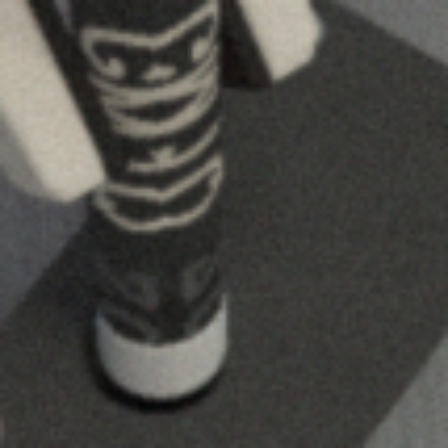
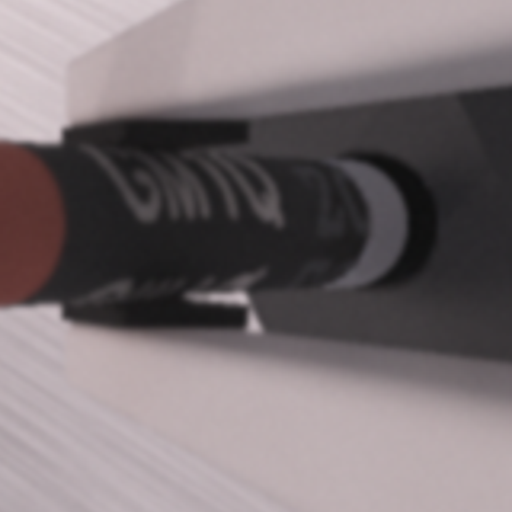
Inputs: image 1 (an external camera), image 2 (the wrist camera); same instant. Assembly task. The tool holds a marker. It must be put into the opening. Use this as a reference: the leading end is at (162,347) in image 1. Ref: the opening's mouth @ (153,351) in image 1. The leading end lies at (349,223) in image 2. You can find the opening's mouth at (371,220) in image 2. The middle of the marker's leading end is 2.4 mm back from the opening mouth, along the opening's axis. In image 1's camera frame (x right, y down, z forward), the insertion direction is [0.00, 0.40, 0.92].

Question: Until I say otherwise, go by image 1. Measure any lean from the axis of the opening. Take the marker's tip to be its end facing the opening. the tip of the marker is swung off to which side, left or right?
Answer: right
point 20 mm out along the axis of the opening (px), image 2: (274,252)
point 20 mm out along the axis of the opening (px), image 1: (183,239)
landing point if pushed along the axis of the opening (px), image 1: (159,360)
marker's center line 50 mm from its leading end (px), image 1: (145,41)
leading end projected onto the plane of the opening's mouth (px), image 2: (360,220)
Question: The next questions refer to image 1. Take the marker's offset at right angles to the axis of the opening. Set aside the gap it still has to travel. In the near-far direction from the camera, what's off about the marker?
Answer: It's too near the camera.
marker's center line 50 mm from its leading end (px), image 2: (112,223)
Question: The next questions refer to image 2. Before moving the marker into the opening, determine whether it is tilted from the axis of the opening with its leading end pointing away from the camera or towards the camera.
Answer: away
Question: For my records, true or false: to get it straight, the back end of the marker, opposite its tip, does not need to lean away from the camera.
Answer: False
